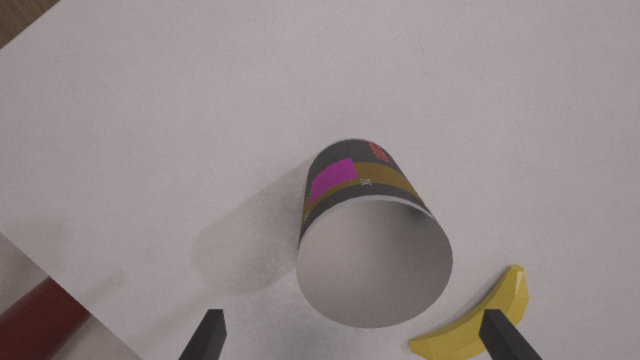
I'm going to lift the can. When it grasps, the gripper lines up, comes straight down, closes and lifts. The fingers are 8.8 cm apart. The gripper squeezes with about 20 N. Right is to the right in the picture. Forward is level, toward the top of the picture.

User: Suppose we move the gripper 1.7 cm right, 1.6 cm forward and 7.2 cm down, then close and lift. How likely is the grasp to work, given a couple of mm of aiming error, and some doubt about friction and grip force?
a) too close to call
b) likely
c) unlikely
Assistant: a

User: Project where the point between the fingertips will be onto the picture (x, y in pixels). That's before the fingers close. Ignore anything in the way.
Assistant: (371, 193)

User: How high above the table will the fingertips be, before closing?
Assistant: 7.6 cm

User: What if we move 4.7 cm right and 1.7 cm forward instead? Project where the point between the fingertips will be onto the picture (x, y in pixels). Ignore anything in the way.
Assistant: (500, 284)

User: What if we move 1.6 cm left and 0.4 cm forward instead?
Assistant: (304, 312)

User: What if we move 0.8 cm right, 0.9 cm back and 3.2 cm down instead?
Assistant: (364, 280)

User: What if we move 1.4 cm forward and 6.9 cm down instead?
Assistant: (341, 198)

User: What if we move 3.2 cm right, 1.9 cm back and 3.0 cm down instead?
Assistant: (413, 299)

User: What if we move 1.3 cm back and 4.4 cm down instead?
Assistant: (343, 270)

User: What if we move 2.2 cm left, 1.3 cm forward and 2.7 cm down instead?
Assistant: (294, 246)
